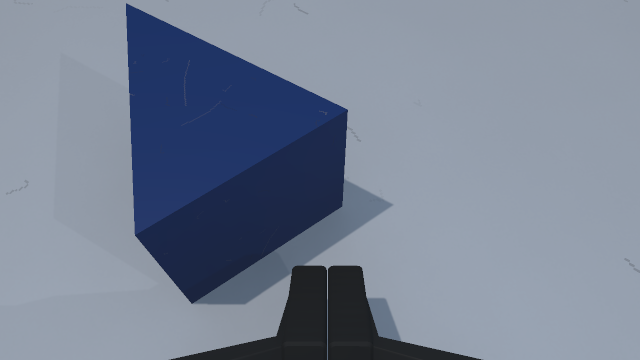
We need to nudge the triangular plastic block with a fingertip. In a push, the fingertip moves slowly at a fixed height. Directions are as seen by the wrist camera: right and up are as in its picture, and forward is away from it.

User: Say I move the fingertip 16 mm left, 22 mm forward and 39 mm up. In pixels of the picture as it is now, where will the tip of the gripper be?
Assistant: [265, 144]

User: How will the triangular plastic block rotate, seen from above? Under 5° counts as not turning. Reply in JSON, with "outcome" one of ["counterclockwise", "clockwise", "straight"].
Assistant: {"outcome": "counterclockwise"}

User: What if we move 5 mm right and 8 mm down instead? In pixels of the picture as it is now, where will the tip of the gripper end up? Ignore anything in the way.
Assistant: [350, 355]

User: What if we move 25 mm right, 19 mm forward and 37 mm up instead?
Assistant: [425, 149]

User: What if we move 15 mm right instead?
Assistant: [395, 320]

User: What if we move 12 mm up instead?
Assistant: [327, 264]
